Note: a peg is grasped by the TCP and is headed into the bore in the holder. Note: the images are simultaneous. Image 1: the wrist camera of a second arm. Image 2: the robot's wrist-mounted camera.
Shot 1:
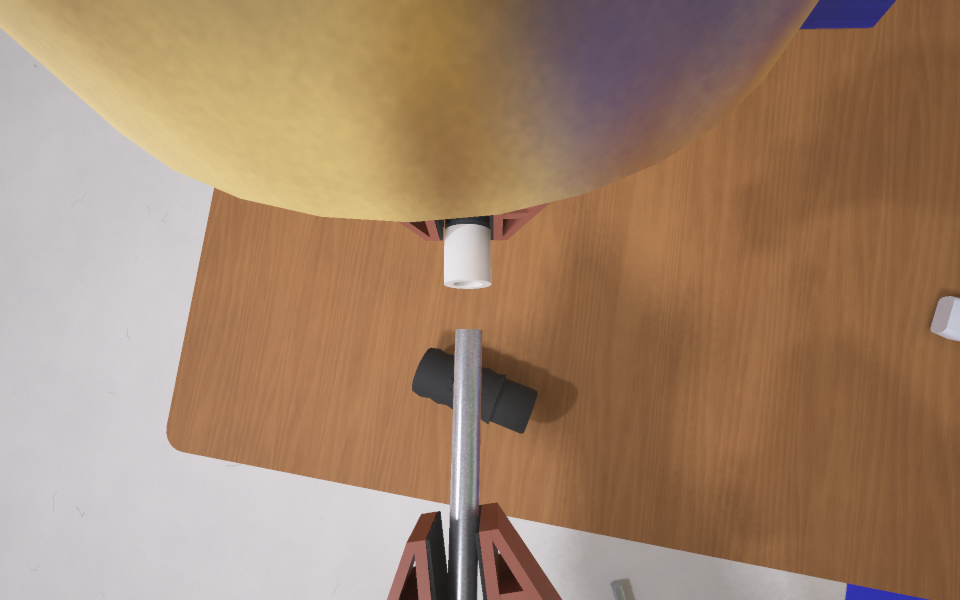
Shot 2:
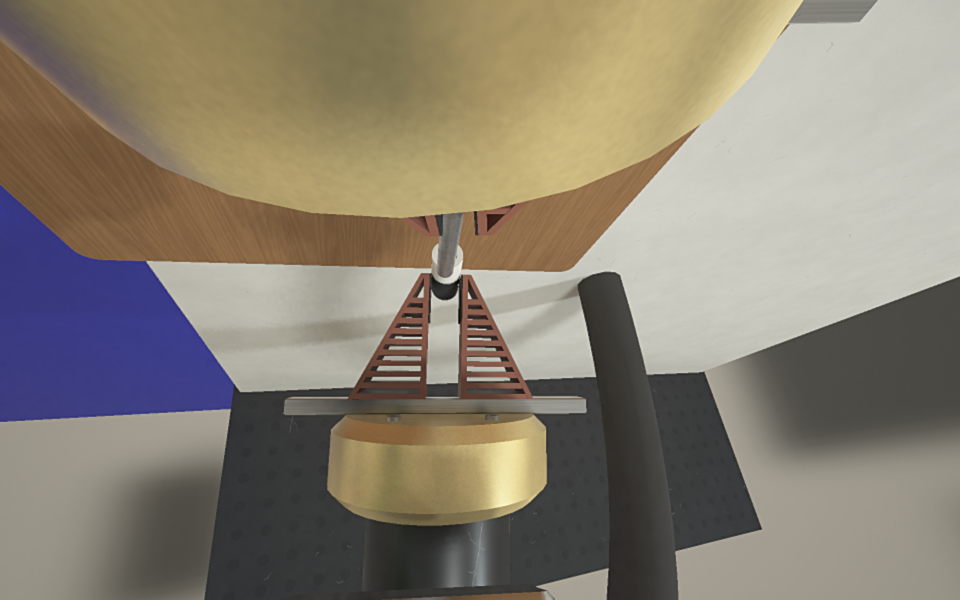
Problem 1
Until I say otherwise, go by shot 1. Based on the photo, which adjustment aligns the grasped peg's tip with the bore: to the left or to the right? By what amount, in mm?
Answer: Left, 0.3 mm

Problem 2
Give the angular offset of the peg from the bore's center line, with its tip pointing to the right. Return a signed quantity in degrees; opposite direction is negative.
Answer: 1

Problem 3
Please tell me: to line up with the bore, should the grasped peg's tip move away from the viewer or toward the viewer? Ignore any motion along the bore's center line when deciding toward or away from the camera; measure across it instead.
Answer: Away

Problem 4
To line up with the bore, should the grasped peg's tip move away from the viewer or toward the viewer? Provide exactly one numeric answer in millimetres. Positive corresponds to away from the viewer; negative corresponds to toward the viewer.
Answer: 13.0
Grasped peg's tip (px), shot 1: [468, 330]
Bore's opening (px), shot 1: [467, 284]
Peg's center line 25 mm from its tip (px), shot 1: [465, 452]
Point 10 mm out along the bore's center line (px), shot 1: [467, 323]
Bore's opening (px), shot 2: [447, 254]
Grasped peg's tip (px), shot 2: [445, 270]
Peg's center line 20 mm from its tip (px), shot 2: [448, 241]
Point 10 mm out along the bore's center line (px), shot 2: [448, 241]
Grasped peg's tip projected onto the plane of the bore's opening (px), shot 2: [443, 285]
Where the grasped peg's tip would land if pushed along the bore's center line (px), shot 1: [468, 272]

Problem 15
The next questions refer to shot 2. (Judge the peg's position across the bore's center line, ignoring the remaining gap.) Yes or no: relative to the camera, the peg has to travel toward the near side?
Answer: No

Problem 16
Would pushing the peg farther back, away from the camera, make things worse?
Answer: No
